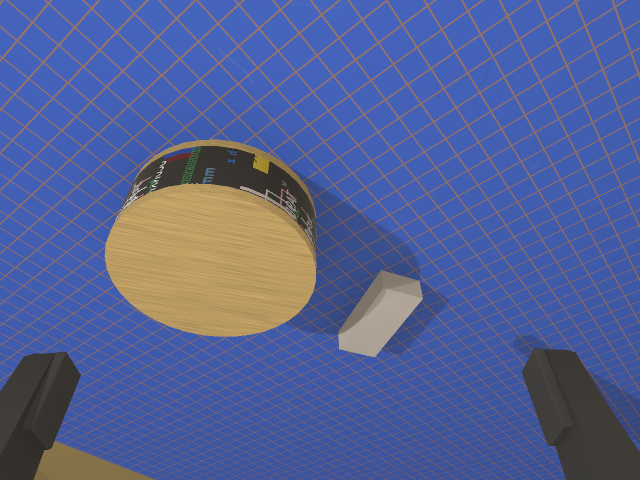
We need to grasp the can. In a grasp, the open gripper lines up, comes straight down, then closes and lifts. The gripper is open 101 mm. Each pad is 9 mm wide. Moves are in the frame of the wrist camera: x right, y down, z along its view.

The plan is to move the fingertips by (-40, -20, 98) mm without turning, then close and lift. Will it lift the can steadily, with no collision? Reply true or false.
true

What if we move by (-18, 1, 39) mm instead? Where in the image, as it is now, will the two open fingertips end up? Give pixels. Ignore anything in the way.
(81, 334) and (413, 332)

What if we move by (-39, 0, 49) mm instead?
(31, 324) and (342, 322)

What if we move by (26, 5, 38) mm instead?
(225, 346) and (559, 343)

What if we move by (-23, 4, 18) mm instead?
(20, 361) and (409, 358)

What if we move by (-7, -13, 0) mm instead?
(43, 302) and (495, 299)

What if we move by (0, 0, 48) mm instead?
(149, 325) and (463, 323)
